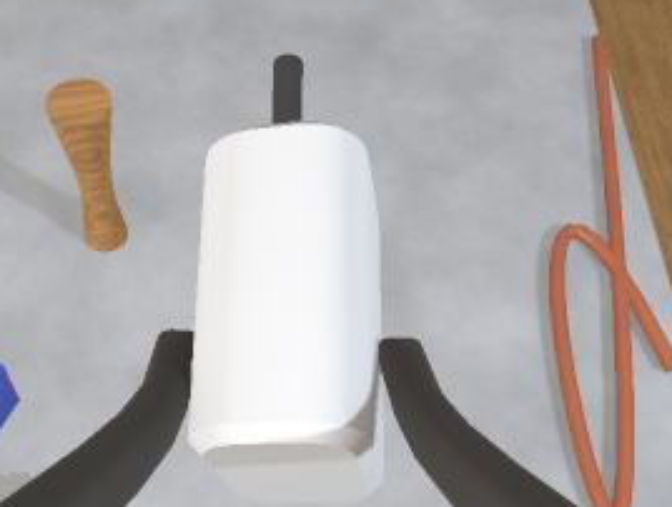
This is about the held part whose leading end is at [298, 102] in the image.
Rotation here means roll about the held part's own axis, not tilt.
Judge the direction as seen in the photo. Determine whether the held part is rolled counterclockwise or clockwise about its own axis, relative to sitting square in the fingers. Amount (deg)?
counterclockwise, 12.8°
